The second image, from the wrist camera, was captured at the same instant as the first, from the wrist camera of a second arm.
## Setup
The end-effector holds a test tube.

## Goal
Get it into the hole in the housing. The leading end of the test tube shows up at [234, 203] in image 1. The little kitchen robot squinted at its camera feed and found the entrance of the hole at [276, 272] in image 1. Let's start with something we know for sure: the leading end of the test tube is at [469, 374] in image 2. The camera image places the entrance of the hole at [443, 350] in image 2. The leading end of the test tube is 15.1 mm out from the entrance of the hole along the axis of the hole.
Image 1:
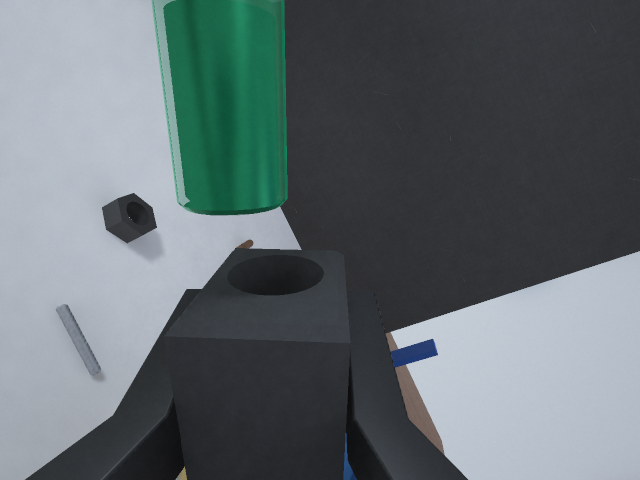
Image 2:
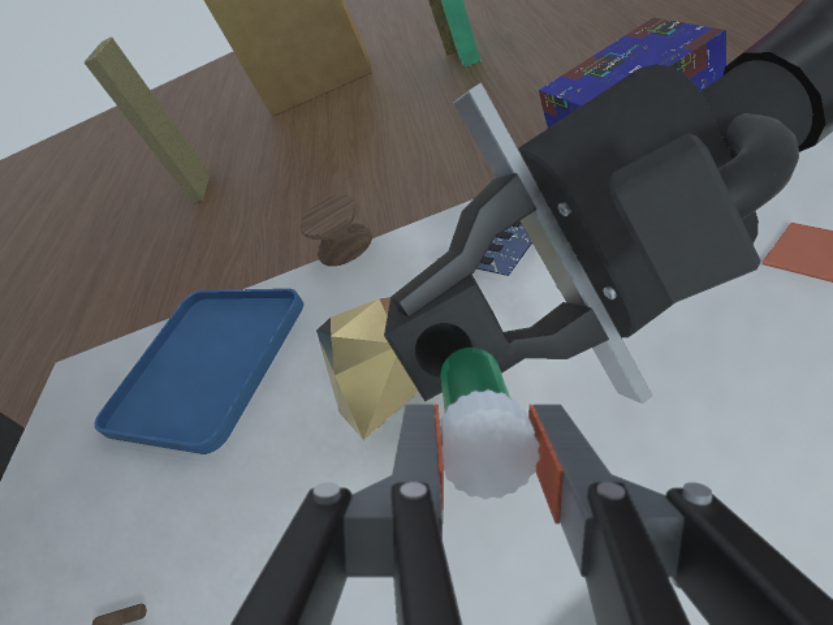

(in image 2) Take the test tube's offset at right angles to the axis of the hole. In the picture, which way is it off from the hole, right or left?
right
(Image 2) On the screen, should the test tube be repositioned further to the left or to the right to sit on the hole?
It should be repositioned further to the left.
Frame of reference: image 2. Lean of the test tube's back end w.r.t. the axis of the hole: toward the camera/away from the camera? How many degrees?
0.0°
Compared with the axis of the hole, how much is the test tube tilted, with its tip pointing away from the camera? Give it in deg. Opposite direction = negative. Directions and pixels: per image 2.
0.0
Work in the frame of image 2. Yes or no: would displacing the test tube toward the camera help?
Yes
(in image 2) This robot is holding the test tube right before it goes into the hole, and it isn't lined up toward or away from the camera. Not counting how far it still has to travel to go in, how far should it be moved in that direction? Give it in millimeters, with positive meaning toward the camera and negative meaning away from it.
+4.0 mm
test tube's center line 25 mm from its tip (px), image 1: [222, 36]
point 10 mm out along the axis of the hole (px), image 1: [274, 224]
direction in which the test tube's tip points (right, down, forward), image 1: [-0.01, 0.95, 0.33]
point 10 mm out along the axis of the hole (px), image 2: [445, 360]
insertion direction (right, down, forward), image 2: [0.00, -0.26, 0.96]
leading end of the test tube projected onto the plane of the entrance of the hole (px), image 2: [465, 357]
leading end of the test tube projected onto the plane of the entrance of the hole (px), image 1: [240, 283]
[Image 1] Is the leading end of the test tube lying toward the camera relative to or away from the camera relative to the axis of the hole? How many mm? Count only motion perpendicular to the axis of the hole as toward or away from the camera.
toward, 3.7 mm
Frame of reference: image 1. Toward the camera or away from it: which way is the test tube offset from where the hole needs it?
Toward
